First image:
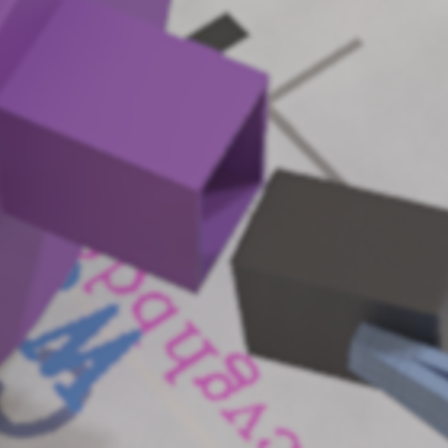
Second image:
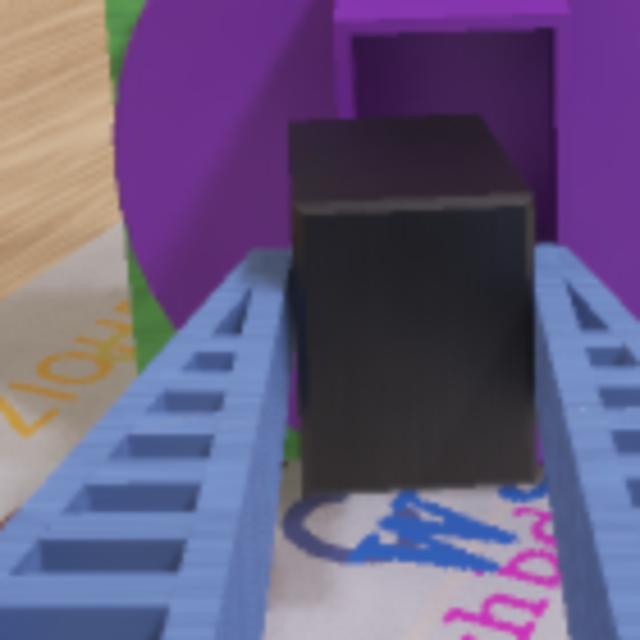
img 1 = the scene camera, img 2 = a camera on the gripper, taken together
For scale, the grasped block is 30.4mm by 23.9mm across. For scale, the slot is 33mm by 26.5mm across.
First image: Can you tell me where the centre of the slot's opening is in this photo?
(233, 185)
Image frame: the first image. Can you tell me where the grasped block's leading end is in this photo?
(257, 260)
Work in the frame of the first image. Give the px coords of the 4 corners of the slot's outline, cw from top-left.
(265, 86), (262, 183), (201, 283), (202, 188)
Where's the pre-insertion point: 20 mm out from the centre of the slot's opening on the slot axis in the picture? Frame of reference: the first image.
(326, 225)
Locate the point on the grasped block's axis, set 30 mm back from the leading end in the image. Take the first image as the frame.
(404, 298)
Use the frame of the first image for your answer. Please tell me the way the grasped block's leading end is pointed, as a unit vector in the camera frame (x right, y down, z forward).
[-0.94, -0.22, 0.24]
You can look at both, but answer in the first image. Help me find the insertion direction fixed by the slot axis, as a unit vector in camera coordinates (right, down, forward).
[-0.91, -0.37, 0.18]
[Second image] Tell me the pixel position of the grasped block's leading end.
(386, 233)
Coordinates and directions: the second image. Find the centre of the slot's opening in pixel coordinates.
(455, 152)
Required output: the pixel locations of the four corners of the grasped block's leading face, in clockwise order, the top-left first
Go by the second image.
(294, 126), (470, 119), (474, 338), (302, 347)
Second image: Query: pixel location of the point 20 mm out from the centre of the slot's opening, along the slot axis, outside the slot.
(461, 212)
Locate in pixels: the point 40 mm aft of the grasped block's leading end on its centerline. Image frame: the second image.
(416, 344)
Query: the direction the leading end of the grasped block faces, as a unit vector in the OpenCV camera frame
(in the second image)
[-0.06, -0.13, 0.99]
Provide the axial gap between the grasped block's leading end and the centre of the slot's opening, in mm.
10 mm
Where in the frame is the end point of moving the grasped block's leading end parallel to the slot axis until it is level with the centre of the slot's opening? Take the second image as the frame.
(386, 202)
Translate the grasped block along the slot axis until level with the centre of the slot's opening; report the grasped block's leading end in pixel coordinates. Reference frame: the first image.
(211, 241)
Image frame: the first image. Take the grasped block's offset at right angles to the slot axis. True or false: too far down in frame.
True
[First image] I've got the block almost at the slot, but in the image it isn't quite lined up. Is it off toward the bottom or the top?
bottom
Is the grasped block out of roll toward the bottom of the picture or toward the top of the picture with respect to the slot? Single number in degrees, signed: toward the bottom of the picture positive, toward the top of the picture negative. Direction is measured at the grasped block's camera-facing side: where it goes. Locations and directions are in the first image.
-1.0
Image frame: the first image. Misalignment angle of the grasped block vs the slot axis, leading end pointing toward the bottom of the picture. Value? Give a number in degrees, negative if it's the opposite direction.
+8.3
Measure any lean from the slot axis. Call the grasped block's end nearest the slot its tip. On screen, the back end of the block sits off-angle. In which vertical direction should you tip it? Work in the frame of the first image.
Down
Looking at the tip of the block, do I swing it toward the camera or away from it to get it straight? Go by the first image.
Toward
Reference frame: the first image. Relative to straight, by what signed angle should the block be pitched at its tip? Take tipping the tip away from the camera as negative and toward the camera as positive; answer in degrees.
+4.1°
